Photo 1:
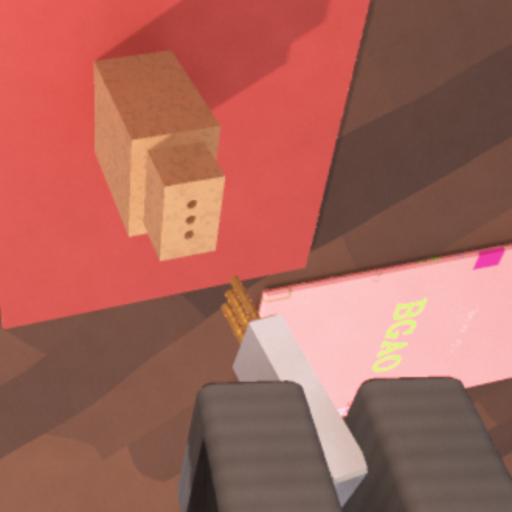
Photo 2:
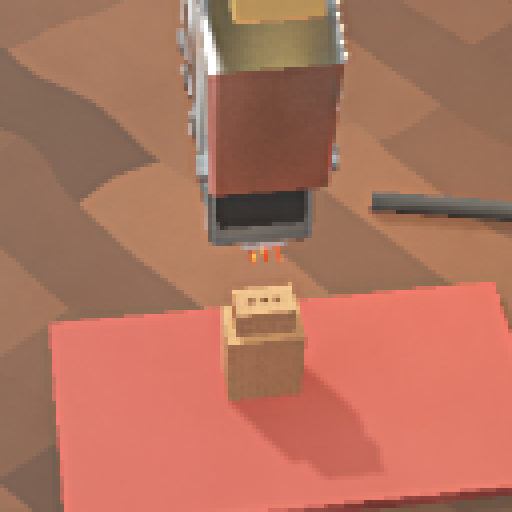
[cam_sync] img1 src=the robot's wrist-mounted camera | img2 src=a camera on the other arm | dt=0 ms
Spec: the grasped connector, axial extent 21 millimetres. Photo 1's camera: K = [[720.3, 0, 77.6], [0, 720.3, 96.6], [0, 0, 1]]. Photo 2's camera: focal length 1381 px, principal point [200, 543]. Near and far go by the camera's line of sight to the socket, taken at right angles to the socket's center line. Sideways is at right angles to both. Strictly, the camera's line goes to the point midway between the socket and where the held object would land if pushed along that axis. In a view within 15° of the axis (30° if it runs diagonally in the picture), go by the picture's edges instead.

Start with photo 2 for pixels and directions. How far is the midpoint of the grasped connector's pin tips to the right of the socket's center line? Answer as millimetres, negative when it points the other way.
0.1
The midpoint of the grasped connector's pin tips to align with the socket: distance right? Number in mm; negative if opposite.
-0.1
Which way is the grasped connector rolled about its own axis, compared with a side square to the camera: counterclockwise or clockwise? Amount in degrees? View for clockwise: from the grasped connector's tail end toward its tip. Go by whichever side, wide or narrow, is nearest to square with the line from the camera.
Can't tell exactly from this view: probably between 12° clockwise and 32° counterclockwise. I'd look again from closer, or from another side.
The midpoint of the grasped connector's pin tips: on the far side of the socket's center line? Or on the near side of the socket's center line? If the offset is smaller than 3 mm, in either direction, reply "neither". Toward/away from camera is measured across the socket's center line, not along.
neither
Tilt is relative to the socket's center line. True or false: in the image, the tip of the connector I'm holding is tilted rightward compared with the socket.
True
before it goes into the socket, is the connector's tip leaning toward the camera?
no
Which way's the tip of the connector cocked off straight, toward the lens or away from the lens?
Away
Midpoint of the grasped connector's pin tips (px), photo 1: [229, 292]
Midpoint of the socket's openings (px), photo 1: [191, 220]
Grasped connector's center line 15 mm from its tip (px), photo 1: [301, 425]
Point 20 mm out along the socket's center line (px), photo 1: [263, 360]
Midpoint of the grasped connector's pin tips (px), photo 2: [266, 261]
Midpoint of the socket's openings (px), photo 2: [264, 299]
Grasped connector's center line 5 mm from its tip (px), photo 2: [264, 244]
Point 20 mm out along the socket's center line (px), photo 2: [266, 229]
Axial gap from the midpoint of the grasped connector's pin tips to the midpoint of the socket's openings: 11.4 mm
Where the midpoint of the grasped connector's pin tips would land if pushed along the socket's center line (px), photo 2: [264, 300]
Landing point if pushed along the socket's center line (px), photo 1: [191, 219]
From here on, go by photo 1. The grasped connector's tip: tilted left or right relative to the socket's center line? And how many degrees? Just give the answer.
1° left
